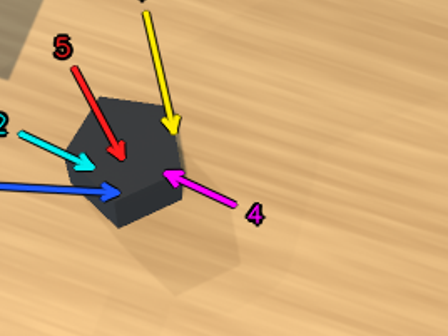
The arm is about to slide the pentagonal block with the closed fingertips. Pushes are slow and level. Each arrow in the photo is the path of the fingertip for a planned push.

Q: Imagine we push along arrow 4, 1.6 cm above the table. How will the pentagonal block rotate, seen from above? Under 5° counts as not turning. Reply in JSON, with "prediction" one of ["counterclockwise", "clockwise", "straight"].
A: {"prediction": "straight"}
